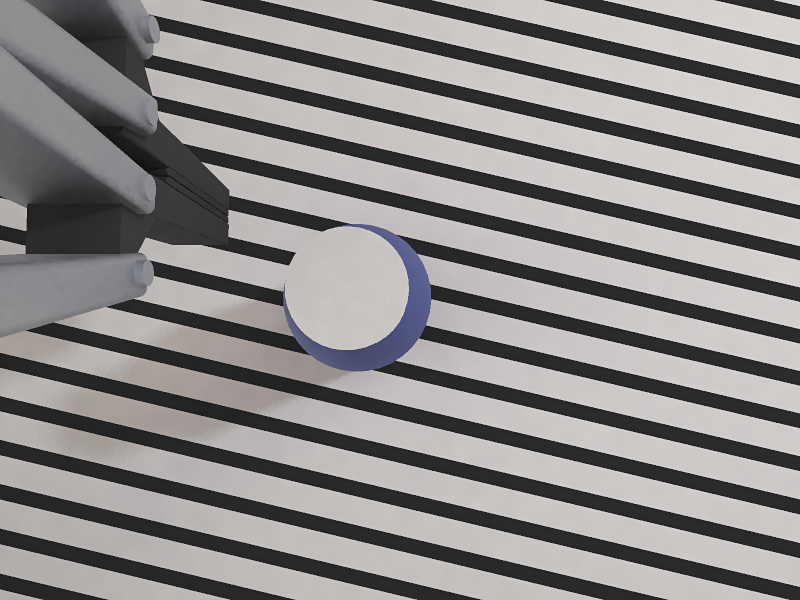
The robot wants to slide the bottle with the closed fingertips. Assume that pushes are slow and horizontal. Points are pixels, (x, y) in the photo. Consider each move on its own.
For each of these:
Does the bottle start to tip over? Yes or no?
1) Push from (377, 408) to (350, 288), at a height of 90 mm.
Yes
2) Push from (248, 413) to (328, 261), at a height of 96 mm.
Yes
